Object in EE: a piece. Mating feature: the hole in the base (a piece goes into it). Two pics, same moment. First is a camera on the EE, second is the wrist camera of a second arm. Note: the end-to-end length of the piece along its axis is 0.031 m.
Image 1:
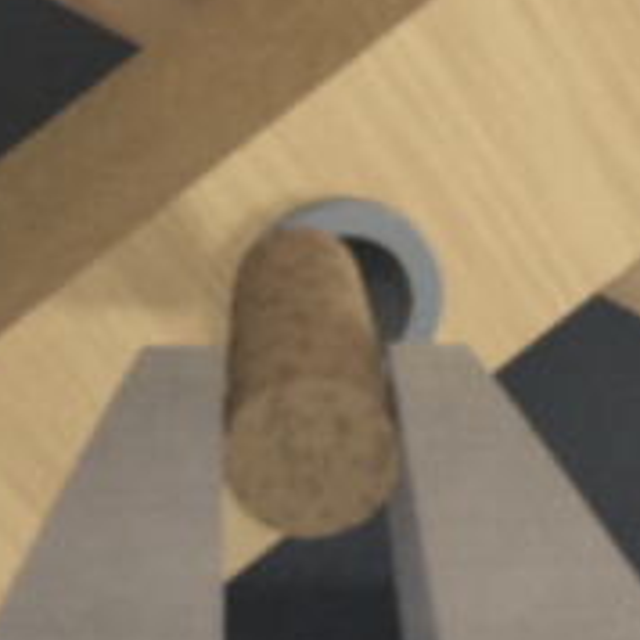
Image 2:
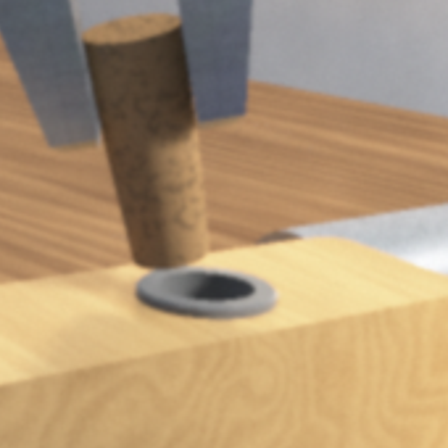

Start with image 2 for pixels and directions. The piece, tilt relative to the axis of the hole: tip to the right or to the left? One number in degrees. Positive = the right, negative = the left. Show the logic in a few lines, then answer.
Tip at (171, 253)
30 mm back along its center line: (132, 35)
If it were straight, that would be at (185, 27)
The difference has a component of 51.3 px to the left
At about 7.92 px/mm, that's 51.3 / 7.92 = 6.5 mm
Its rear end leans asin(6.5 / 30) = 13° that way, so its tip points to the right
Final answer: 13
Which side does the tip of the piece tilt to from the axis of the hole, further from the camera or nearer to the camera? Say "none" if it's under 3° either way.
further
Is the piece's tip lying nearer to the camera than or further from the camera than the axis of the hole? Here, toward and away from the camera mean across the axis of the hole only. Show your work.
Image 2: tip at (171, 253), hole at (206, 286)
Image 1: tip at (297, 283), hole at (341, 307)
Let g be the gap along the axis, d the offset away from image 2's camera, and s the offset to the right in image 2
s ≈ -5.0 mm
In image 2 it looks 4.0 mm out along the axis: 0.96 g + 0.29 d = 4.0
In image 1 it looks -3.9 mm out along the axis: 0.4 g - 0.67 d + 0.63 s = -3.9
Solving: g = 3.2 mm, d = 3.1 mm
Final answer: further
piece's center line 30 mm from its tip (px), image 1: (309, 452)
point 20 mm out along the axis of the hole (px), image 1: (410, 383)
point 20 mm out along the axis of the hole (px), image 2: (217, 137)
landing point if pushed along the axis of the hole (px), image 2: (170, 276)
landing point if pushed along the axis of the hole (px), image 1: (287, 273)
